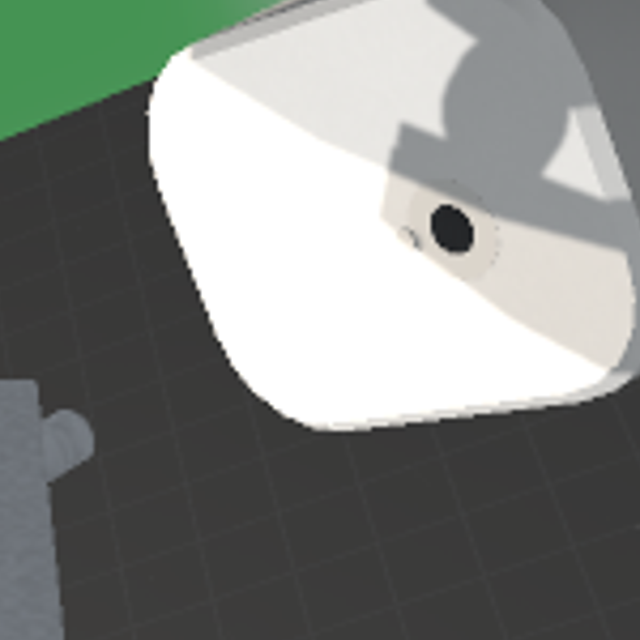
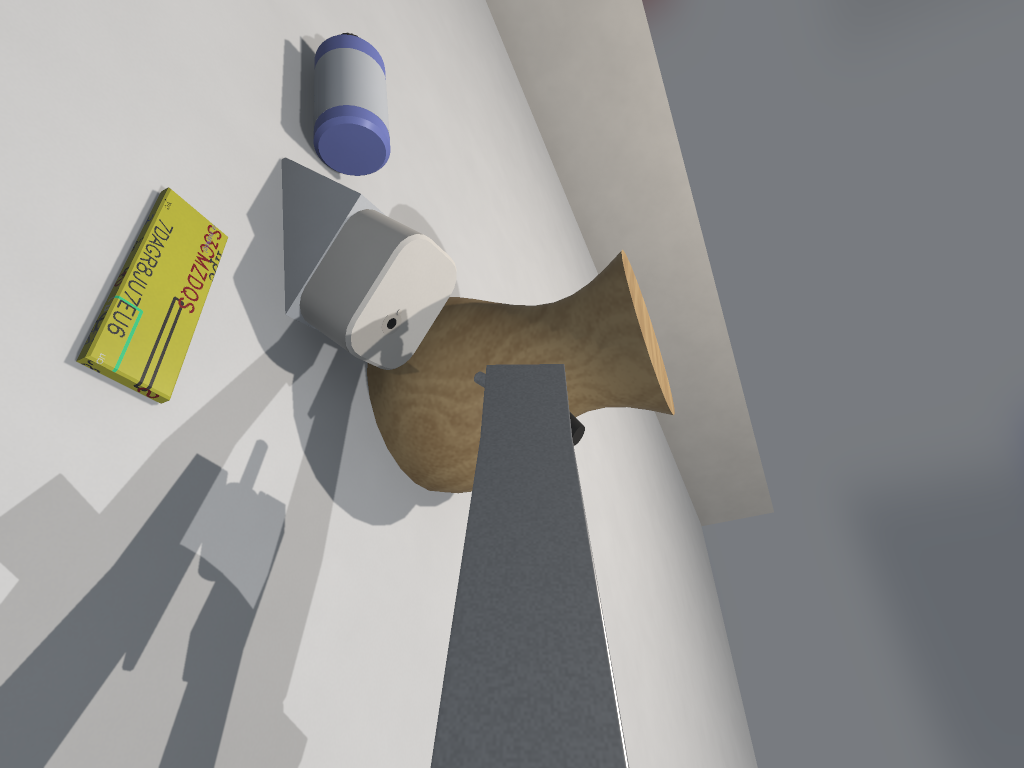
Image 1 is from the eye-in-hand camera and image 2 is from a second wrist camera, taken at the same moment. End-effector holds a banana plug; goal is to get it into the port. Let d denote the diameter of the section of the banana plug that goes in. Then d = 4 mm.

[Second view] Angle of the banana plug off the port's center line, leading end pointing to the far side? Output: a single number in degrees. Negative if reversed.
2.2

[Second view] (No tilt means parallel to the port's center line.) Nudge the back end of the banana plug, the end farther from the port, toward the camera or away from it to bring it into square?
Away from it

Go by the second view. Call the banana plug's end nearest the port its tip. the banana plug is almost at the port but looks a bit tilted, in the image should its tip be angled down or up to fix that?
its tip should be angled up.

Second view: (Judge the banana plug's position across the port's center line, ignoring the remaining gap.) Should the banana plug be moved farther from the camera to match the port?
No

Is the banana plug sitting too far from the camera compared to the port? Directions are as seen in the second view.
Yes
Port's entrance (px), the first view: (452, 229)
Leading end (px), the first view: (79, 430)
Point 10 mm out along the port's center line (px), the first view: (372, 275)
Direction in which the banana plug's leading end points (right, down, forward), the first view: [0.76, -0.45, 0.47]
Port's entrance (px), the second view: (391, 323)
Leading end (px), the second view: (477, 376)
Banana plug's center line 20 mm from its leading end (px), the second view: (524, 404)
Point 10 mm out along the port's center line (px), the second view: (410, 335)
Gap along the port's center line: 41.6 mm
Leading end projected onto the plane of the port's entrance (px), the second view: (393, 322)
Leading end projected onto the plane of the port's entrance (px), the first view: (444, 223)
